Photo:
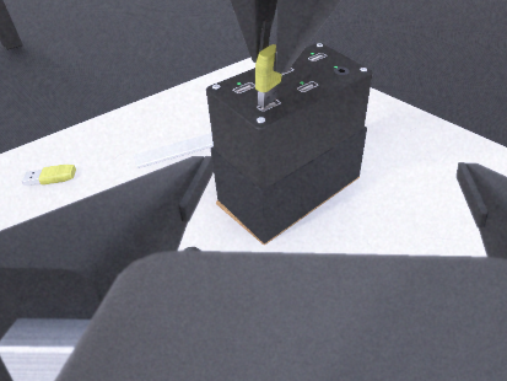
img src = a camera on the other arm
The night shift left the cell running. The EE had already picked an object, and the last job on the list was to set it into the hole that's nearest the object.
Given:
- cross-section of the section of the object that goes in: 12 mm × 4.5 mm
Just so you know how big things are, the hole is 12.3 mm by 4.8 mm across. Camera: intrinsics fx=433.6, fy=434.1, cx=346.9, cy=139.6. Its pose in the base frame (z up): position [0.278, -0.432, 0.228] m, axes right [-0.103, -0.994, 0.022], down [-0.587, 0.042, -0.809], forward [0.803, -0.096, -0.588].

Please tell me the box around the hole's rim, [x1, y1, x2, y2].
[257, 99, 280, 111]

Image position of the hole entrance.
[268, 105]

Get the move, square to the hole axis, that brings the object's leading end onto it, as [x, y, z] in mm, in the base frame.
[0.6, -0.7, 0.0]

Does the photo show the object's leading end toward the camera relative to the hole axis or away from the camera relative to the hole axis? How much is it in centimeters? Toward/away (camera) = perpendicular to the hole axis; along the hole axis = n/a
toward, 0.1 cm

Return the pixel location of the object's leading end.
[267, 101]

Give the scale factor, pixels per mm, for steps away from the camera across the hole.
1.0

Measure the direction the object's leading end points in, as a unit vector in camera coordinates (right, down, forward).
[-0.16, 0.71, 0.69]

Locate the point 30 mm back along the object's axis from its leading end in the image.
[269, 56]

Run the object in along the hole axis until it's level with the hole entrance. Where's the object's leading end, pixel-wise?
[267, 105]

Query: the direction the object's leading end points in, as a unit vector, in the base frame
[0.15, 0.13, -0.98]

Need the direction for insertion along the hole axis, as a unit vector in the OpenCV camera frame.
[-0.10, 0.76, 0.64]

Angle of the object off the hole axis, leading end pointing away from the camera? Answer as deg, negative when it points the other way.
5

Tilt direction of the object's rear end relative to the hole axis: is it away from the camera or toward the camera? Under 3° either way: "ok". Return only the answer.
toward
